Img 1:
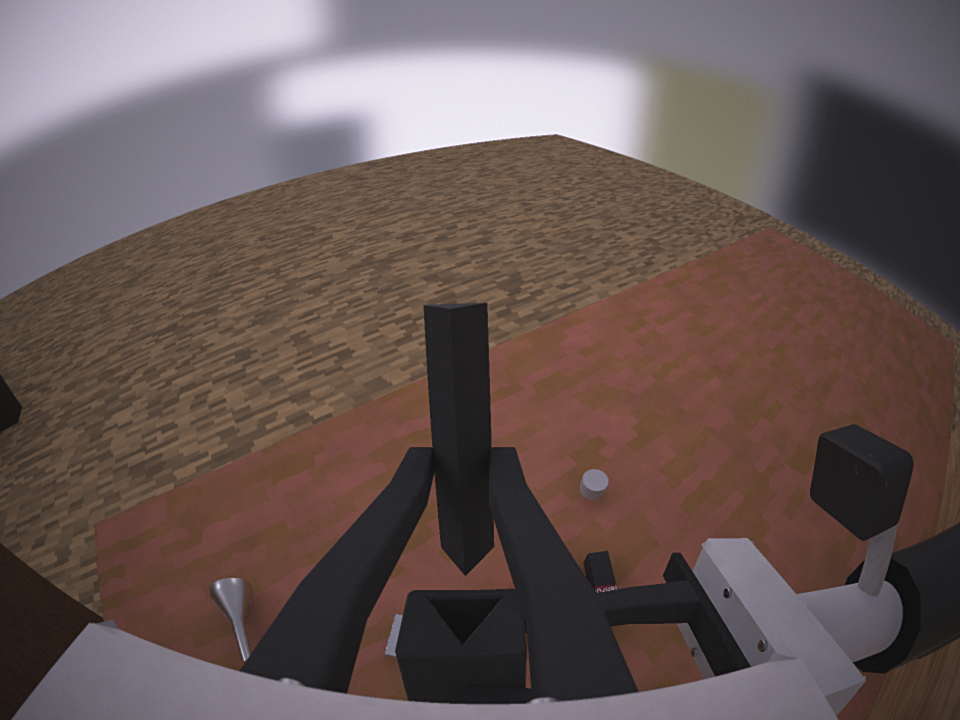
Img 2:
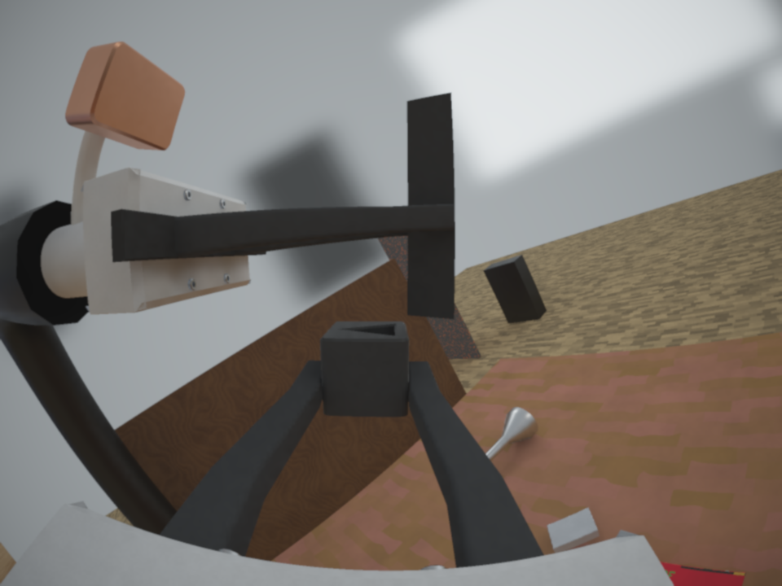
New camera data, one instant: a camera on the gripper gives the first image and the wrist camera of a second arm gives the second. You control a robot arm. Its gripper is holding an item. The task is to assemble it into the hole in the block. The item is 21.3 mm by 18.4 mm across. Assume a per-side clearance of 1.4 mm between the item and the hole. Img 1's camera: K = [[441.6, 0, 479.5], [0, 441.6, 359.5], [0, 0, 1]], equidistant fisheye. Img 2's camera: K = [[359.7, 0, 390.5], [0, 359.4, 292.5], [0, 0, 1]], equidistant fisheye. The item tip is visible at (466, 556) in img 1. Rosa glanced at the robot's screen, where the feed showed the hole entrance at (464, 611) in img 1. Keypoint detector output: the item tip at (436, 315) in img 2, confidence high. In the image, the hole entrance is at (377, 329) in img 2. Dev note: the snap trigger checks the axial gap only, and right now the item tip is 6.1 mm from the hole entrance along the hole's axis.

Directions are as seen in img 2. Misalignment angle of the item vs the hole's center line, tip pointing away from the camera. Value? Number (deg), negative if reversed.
0.4
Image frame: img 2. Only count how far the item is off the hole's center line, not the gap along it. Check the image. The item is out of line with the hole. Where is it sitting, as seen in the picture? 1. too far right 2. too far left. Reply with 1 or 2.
1
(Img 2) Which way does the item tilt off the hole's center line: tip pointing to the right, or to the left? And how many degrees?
0.1° left
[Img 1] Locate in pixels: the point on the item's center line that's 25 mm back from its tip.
(463, 502)
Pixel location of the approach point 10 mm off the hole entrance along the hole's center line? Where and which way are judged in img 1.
(462, 591)
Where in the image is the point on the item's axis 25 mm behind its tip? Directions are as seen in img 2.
(436, 256)
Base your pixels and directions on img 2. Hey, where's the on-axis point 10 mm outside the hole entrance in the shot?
(377, 306)
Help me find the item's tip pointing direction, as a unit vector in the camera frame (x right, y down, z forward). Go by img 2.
[0.00, 1.00, 0.09]
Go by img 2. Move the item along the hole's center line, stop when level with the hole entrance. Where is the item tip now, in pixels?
(435, 329)
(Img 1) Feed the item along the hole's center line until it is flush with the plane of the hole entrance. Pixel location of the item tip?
(467, 568)
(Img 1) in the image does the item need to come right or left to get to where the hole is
left
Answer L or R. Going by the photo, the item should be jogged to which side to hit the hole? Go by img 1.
L
